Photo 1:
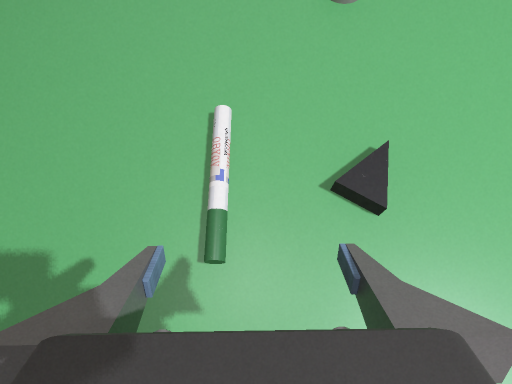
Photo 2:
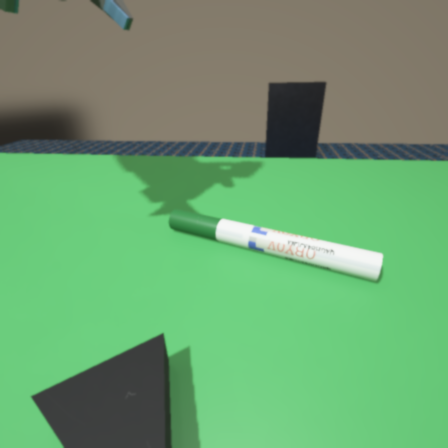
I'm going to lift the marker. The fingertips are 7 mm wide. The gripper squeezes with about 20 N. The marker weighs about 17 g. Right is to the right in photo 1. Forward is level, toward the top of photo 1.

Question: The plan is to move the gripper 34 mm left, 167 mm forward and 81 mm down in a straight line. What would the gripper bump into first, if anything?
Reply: Nothing
